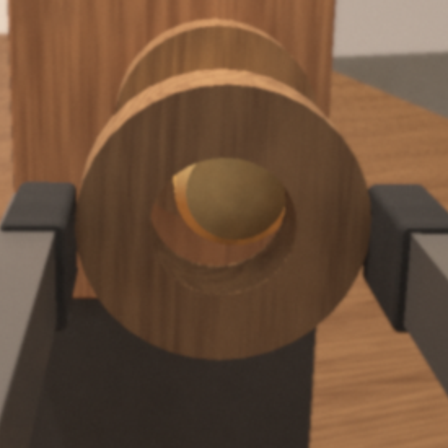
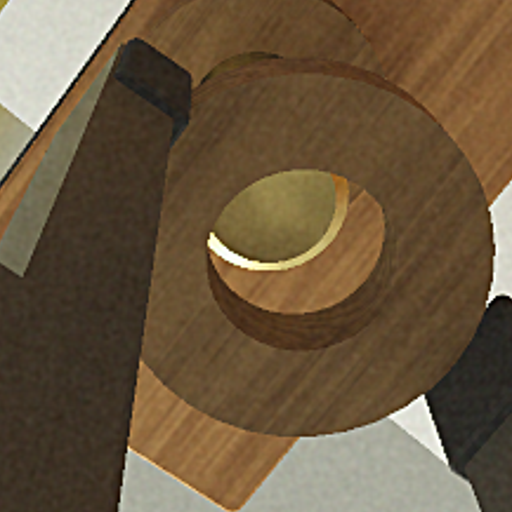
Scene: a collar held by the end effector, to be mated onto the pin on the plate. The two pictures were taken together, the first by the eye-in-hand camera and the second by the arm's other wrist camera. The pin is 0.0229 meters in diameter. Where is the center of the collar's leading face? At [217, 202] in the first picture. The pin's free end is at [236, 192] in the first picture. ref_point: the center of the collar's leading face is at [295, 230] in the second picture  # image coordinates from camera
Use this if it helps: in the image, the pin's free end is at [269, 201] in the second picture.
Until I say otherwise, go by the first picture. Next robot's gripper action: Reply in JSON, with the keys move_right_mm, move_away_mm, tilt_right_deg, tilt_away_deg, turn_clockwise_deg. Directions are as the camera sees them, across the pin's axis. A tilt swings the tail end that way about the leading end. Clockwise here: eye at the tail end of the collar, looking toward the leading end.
{"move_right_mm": 3.9, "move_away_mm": 1.1, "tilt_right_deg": 0, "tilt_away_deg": -1, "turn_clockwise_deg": 0}
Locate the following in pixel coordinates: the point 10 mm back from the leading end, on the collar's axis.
[222, 225]
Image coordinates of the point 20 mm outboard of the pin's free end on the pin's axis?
[250, 235]
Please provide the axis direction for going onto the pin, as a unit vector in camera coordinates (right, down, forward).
[-0.01, -0.23, 0.97]
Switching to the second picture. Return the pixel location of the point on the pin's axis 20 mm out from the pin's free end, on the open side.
[278, 256]
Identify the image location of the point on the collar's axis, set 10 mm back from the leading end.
[301, 258]
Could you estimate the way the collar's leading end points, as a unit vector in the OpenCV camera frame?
[-0.01, -0.19, 0.98]
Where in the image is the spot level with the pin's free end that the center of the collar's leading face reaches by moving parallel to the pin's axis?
[292, 216]
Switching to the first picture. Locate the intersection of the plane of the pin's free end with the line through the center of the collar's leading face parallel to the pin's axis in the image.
[214, 192]
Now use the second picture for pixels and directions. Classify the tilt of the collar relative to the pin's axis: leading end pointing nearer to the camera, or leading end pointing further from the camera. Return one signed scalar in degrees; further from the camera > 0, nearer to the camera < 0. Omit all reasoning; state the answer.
1
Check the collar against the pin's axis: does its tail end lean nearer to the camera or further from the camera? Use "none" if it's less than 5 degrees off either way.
none
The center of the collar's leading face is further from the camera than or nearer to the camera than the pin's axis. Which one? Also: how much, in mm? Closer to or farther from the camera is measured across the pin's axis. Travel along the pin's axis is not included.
further, 3 mm
